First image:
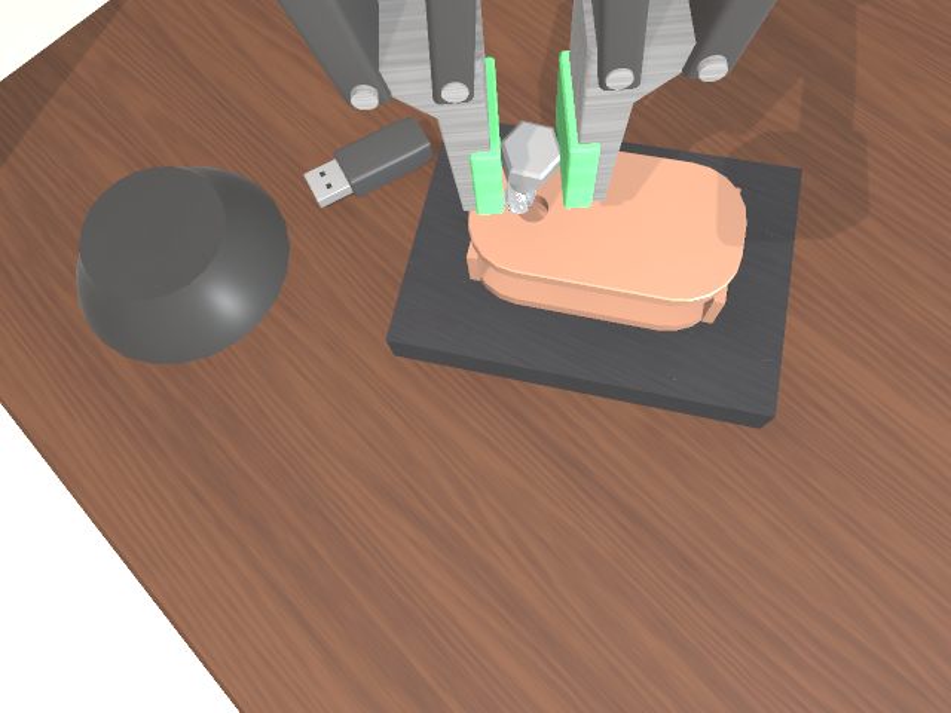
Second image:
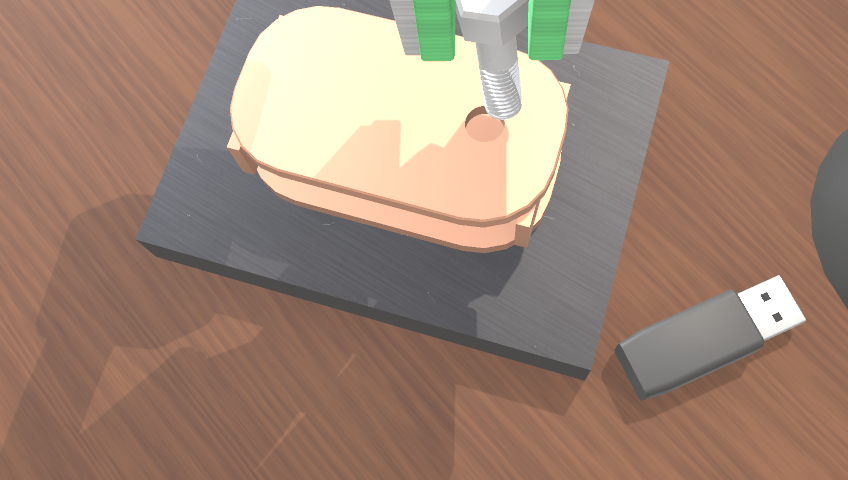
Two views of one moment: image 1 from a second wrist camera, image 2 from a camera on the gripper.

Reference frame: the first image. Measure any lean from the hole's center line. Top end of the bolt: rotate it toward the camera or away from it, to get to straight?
Away
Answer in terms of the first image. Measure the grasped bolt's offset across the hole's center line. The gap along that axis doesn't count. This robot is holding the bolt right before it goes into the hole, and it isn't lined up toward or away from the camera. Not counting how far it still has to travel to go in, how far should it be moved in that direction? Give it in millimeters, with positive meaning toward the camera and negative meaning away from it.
-1.3 mm
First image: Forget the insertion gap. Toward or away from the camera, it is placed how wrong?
Too much toward the camera
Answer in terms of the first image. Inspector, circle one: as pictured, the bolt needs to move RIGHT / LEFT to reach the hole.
Right
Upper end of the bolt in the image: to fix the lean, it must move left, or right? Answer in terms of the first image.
left
